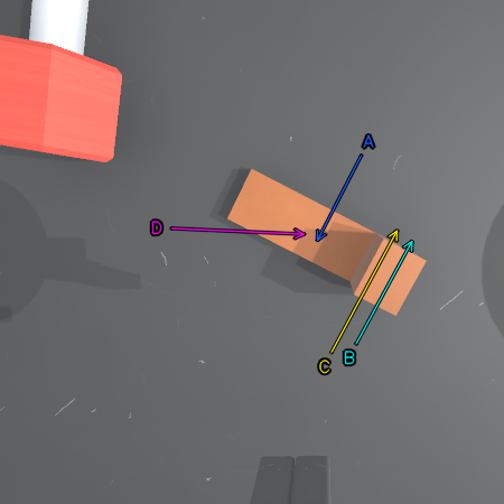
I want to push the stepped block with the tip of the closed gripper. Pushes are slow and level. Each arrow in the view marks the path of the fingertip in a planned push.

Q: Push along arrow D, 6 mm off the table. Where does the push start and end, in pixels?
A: From (171, 228) to (303, 234)

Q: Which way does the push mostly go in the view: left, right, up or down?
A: right

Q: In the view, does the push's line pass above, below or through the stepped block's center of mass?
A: Above it

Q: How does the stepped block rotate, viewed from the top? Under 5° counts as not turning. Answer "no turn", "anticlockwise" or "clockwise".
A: clockwise
